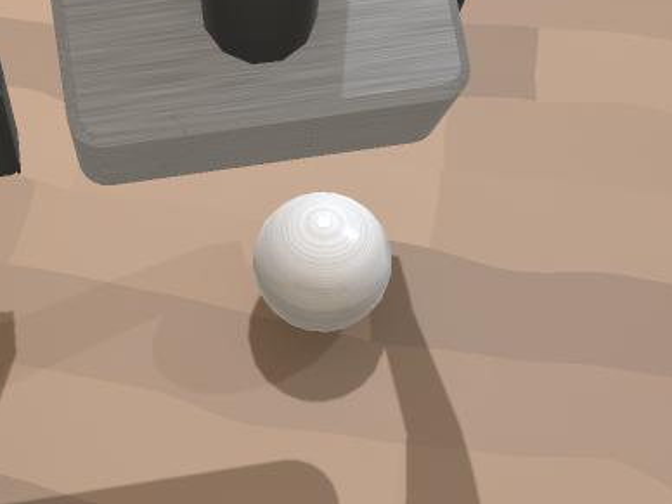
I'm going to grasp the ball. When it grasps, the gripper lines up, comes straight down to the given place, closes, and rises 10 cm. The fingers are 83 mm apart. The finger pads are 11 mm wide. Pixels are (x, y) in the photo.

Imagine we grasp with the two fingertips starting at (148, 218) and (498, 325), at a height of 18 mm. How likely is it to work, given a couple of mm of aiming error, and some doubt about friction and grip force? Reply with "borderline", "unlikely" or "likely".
likely
